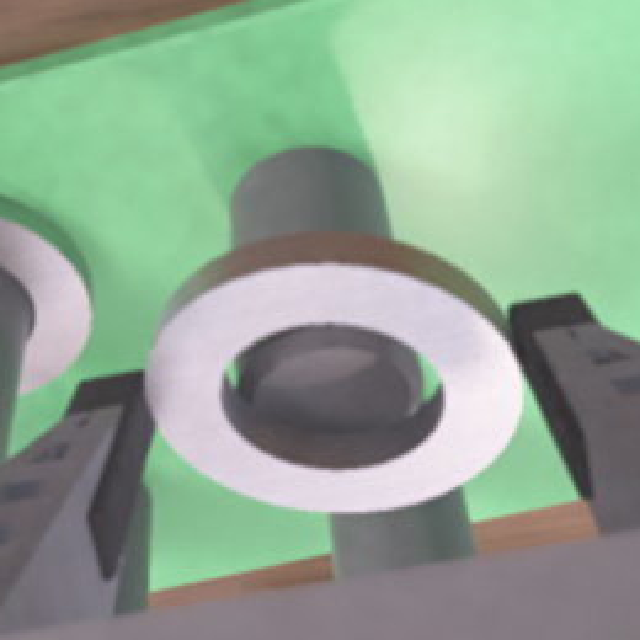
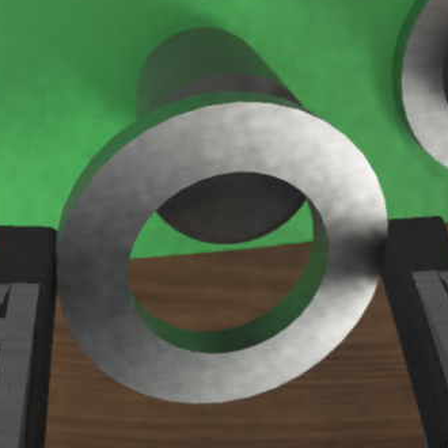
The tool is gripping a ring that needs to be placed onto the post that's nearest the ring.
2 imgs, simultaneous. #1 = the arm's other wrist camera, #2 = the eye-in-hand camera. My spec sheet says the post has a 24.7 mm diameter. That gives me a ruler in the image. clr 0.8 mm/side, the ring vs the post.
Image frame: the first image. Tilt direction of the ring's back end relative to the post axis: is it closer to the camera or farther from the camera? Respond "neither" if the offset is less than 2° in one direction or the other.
neither
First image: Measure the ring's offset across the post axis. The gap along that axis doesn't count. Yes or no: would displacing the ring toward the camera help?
No
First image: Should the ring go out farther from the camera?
Yes
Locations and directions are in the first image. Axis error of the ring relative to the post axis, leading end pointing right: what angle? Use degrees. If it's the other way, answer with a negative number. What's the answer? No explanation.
7
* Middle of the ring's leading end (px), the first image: (333, 364)
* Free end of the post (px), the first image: (331, 404)
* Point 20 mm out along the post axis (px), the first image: (348, 541)
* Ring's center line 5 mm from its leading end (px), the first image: (332, 397)
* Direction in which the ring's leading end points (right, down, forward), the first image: [0.06, -0.61, 0.79]
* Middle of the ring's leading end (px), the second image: (220, 249)
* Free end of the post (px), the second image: (233, 167)
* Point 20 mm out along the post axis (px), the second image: (258, 232)
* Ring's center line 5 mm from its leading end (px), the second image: (230, 266)
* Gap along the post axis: 2.9 mm
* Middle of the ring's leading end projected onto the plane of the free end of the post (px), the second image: (218, 239)
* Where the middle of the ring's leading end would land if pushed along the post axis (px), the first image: (330, 346)
